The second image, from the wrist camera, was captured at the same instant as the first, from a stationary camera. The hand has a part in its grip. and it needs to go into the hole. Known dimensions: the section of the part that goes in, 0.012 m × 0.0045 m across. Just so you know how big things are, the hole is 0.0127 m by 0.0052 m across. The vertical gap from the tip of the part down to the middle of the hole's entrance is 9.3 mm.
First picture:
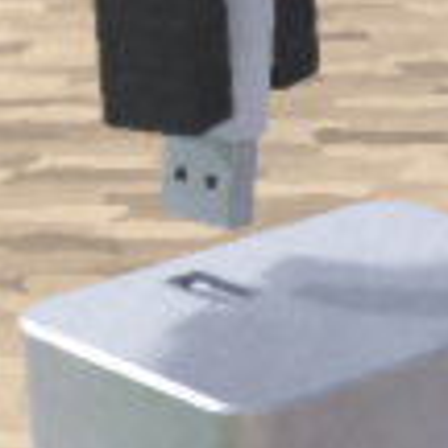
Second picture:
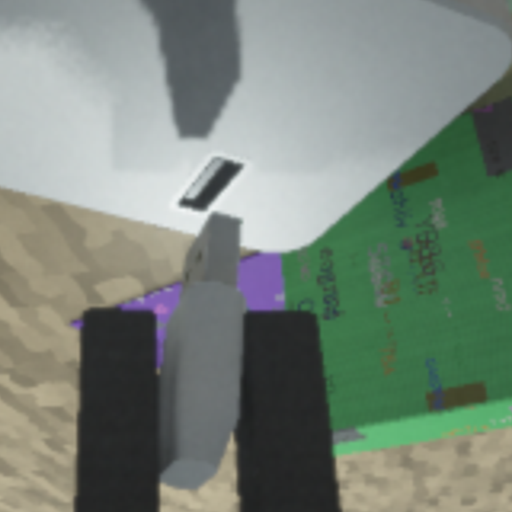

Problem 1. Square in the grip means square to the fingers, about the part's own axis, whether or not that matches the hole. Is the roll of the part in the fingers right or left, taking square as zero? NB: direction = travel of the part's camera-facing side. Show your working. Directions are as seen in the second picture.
Across its tip, its midline runs from x=197, y=234 to x=227, y=242
Square in the fingers, that would run from x=196, y=236 to x=228, y=240
So it's rolled about 13° right
Answer: right
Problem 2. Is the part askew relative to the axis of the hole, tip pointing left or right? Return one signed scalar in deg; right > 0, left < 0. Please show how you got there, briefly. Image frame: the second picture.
Tip at x=212, y=238
30 mm back along its center line: x=191, y=436
If it were straight, that would be at x=222, y=443
The difference has a component of 30.6 px left
At about 8.32 px/mm, that's 30.6 / 8.32 = 3.7 mm
Its back end leans asin(3.7 / 30) = 7° that way, so its tip points right
Answer: +7
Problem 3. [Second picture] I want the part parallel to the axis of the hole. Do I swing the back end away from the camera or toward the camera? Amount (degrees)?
away, 4°
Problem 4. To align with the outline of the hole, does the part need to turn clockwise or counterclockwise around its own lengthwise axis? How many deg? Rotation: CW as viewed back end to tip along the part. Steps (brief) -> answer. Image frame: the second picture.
Across its tip, its midline runs from x=197, y=234 to x=227, y=242
Matched to the hole, that would run from x=198, y=232 to x=226, y=243
So it's rolled about 9° counterclockwise
Answer: clockwise, 9°
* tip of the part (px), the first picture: x=206, y=219
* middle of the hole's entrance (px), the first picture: x=210, y=287
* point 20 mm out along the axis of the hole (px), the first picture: x=199, y=138
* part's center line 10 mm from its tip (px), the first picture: x=211, y=142
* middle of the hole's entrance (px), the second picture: x=209, y=185
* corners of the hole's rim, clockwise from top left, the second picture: x=214, y=155, x=247, y=164, x=204, y=213, x=174, y=205
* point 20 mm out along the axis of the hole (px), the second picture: x=215, y=306
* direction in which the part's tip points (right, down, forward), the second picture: [0.16, -0.85, 0.51]
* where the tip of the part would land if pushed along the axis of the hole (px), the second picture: x=209, y=184
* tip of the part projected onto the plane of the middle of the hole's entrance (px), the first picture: x=211, y=288
